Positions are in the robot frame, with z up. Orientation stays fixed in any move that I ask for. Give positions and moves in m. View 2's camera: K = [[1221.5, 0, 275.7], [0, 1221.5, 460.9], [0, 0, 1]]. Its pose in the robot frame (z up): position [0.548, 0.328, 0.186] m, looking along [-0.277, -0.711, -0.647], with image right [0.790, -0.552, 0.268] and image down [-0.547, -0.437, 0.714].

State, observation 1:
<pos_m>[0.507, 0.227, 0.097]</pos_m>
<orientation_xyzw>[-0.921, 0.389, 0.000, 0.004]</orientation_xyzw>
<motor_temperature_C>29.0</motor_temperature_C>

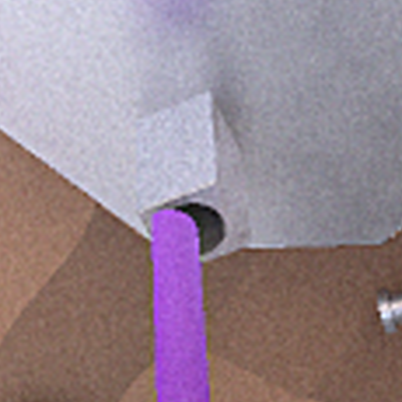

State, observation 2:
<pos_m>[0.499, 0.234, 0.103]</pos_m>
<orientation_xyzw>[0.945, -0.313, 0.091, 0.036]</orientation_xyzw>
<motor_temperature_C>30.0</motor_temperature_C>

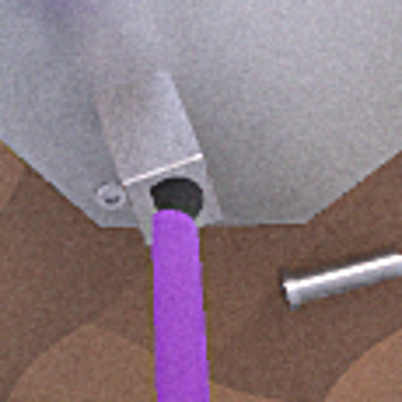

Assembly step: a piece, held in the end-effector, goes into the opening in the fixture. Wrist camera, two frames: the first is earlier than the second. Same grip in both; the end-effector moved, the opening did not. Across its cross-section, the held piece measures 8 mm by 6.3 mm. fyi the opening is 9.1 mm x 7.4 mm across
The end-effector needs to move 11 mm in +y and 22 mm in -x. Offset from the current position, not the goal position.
[-0.022, 0.011, 0.000]

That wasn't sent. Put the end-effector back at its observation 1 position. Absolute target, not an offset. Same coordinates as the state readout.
[0.507, 0.227, 0.097]
